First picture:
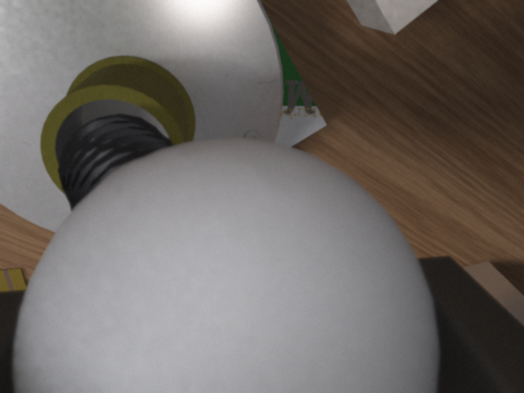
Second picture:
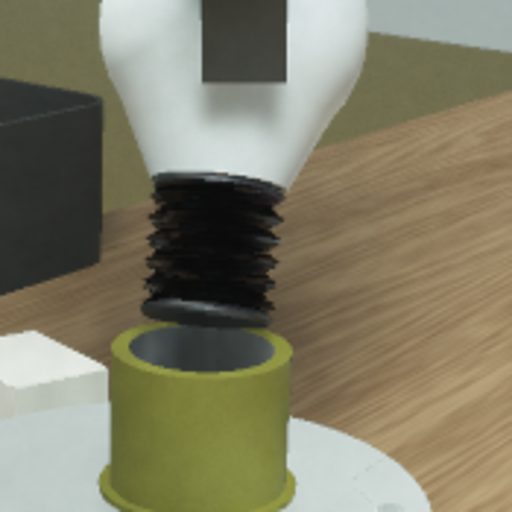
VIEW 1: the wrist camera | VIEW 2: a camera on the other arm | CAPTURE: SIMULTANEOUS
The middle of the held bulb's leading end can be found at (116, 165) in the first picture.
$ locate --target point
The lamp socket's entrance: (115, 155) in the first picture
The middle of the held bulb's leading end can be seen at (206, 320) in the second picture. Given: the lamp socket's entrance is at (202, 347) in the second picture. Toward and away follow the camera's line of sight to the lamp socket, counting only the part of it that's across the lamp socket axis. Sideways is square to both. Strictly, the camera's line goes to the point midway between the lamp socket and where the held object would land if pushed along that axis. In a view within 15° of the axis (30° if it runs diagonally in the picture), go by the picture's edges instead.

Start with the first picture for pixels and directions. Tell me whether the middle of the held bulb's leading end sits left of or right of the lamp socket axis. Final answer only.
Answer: right
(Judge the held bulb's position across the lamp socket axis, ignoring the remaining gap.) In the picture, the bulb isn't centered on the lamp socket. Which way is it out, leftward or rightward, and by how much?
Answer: Rightward, 1 mm
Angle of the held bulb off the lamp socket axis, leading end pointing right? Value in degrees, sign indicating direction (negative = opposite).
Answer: -23
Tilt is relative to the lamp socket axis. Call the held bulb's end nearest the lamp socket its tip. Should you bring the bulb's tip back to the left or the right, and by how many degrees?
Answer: The right, 23°
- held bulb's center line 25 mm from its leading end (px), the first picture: (152, 216)
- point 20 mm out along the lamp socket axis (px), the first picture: (98, 192)
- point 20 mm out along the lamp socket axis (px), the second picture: (205, 245)
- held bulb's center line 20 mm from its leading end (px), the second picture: (216, 216)
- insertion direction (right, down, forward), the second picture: [-0.05, 0.95, 0.30]
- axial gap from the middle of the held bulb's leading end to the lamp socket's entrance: 5 mm
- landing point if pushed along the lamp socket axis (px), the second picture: (205, 346)
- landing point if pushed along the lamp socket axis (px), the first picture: (120, 157)
